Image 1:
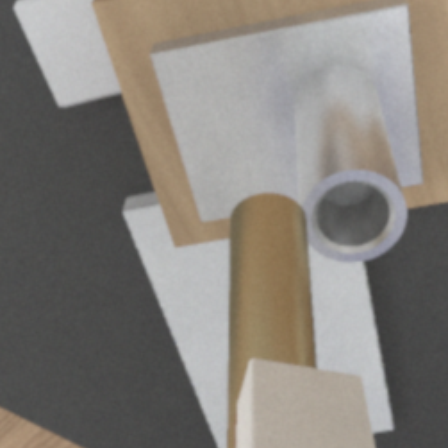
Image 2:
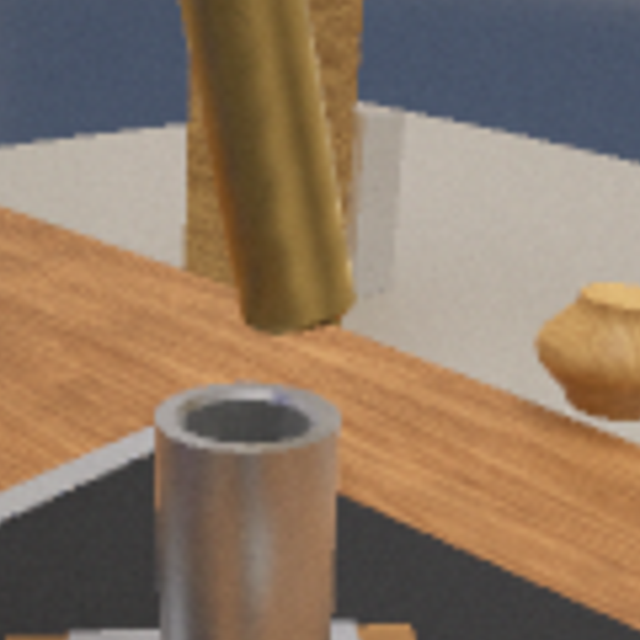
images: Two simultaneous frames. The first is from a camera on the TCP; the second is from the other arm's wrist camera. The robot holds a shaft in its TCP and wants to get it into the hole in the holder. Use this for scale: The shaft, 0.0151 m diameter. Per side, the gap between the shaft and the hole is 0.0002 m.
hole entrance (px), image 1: (353, 218)
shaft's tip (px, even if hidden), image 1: (268, 217)
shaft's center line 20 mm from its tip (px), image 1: (270, 295)
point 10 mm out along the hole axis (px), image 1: (357, 245)
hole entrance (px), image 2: (247, 414)
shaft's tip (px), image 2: (301, 317)
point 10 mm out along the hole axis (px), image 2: (249, 334)
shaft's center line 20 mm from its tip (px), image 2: (273, 168)
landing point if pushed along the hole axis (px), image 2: (299, 367)
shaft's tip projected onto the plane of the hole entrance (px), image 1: (268, 199)
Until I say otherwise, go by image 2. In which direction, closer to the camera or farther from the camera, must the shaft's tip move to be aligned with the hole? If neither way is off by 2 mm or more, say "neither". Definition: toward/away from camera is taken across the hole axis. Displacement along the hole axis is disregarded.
closer
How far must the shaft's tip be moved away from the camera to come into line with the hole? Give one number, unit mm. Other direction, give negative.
-17.1
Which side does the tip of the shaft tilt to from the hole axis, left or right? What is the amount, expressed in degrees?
13° right
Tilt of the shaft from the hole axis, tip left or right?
right
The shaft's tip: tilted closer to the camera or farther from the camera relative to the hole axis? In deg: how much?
0°
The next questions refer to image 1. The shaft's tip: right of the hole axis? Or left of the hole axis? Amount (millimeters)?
17.2 mm left
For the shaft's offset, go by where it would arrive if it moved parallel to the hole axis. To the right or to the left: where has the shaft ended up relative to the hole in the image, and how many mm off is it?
To the left, 17.2 mm
